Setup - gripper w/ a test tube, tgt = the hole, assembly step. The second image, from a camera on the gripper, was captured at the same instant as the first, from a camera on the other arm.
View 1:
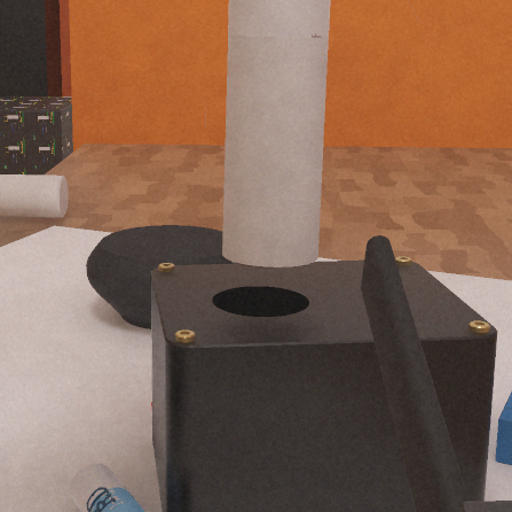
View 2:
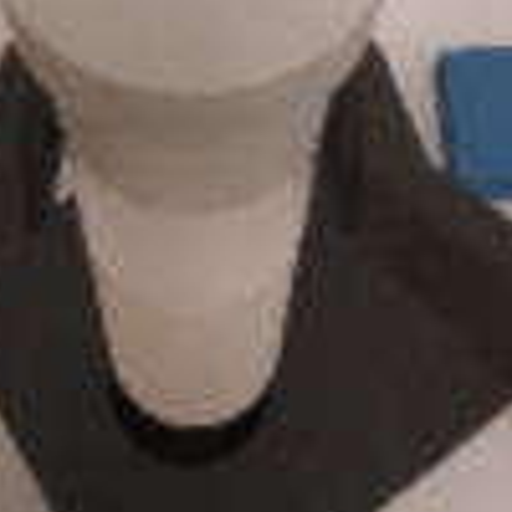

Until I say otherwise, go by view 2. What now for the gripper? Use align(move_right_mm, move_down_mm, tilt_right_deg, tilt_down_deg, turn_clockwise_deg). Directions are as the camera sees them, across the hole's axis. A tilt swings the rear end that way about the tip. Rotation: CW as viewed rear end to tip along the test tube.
align(-1.0, 4.1, 0, 2, 0)
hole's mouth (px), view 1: (260, 300)
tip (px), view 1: (269, 258)
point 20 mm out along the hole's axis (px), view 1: (261, 236)
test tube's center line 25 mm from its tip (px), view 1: (272, 176)
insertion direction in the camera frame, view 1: [0.01, 0.97, 0.23]
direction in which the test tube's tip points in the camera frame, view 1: [-0.01, 0.98, 0.20]
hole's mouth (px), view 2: (189, 378)
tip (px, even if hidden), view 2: (194, 338)
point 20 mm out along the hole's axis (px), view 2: (188, 353)
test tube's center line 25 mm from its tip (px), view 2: (193, 294)
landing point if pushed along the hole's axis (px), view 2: (194, 354)
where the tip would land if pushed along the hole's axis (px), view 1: (268, 297)
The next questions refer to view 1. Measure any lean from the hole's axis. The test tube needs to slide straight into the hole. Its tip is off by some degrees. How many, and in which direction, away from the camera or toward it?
2 degrees, toward the camera.
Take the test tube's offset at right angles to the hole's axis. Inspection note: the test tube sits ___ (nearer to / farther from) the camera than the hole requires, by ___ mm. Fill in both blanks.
Farther from, 3.4 mm
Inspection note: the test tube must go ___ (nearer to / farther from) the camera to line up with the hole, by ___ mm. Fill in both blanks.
Nearer to, 3.4 mm
